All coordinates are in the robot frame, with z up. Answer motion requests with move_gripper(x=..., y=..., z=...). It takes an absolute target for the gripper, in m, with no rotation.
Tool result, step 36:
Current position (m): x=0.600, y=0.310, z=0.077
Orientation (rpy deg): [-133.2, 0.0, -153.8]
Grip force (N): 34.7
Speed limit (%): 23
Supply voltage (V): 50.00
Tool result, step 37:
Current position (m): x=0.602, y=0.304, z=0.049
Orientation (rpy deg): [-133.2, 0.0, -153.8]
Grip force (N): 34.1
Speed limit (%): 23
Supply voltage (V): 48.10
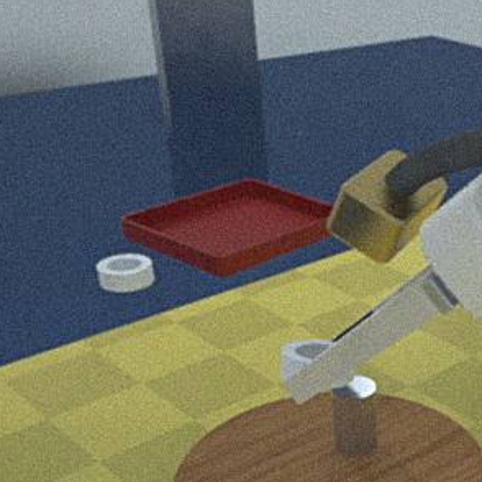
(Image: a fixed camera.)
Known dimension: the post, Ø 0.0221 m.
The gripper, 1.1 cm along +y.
move_gripper(x=0.602, y=0.315, z=0.049)
